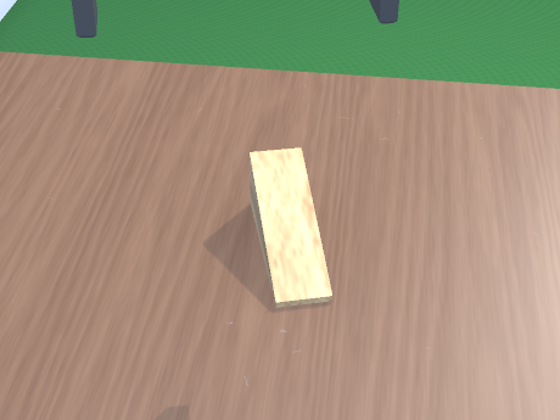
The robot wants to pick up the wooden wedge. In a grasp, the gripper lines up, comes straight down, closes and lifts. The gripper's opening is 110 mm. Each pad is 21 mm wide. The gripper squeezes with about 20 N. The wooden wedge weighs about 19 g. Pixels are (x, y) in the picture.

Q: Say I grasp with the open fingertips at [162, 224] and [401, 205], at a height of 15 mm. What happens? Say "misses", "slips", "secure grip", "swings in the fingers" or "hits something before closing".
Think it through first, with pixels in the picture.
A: Way in: clear.
The fingers overlap it by 9 mm from their tips.
Width at the pads: 24 mm
Once gripped, the pads press on it head-on.
Weight: about 19 g
Center of mass: [285, 217], 3 mm horizontally from the middle of where it's gripped
The pads can hold that.
Answer: secure grip
